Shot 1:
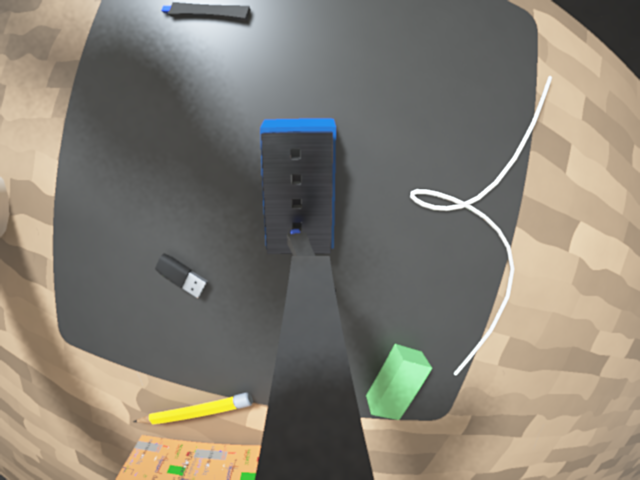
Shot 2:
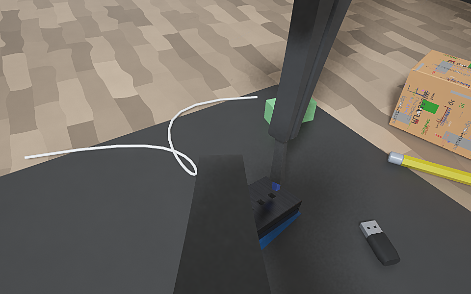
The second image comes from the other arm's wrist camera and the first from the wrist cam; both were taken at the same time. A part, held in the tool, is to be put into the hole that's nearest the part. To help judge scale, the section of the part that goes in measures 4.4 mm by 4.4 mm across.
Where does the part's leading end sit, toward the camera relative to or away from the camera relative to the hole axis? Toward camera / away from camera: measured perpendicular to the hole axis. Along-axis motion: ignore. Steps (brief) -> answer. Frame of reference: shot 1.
Shot 1: leading end at [294, 233], hole at [296, 227]
Shot 2: leading end at [275, 189], hole at [271, 195]
Let g be the gap along the axis, d the offset away from shot 1's camera, and s the offset to the right in shot 1
s ≈ -0.8 mm
In shot 1 it looks 3.4 mm out along the axis: 0.35 g + 0.94 d + 0.01 s = 3.4
In shot 2 it looks 5.4 mm out along the axis: 0.8 g + 0.49 d + 0.34 s = 5.4
Solving: g = 6.3 mm, d = 1.3 mm
So: away
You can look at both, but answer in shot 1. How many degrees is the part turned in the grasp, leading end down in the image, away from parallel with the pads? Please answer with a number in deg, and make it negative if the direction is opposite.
0
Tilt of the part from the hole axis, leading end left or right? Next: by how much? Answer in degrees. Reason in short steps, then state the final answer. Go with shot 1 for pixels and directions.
Leading end at [294, 233]
20 mm back along its center line: [301, 248]
If it were straight, that would be at [292, 249]
The difference has a component of 8.3 px right
At about 2.17 px/mm, that's 8.3 / 2.17 = 3.8 mm
Its rear end leans asin(3.8 / 20) = 11° that way, so its leading end points left
So: left, 11 degrees
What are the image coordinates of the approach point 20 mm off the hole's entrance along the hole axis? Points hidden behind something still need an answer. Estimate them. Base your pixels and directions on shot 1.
[295, 241]
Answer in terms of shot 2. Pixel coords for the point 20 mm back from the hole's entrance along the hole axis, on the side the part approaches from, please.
[278, 174]
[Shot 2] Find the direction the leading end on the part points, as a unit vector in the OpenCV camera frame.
[-0.05, 0.91, 0.40]
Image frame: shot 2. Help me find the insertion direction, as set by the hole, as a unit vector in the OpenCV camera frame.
[-0.19, 0.84, 0.51]
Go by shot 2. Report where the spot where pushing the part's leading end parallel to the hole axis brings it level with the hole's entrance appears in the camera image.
[273, 195]
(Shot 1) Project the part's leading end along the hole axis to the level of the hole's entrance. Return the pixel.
[295, 229]
